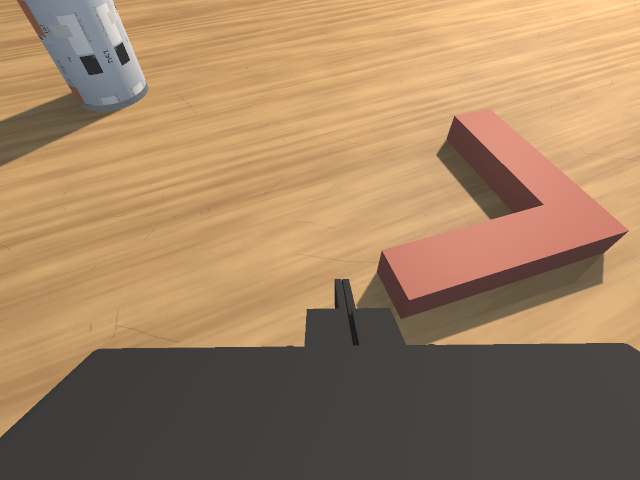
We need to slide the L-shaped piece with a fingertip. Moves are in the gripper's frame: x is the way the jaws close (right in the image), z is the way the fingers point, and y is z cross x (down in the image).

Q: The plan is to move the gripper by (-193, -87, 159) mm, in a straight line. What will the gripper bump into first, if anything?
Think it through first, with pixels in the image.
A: Path of the gripper's tip: (341, 291) to (91, 113)
Height above the table: 13 mm to -12 mm
After 94 mm, a finger hits the table at (220, 210).
Answer: The table

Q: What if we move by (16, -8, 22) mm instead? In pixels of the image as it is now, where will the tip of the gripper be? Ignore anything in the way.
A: (371, 257)

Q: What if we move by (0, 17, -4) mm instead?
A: (341, 330)
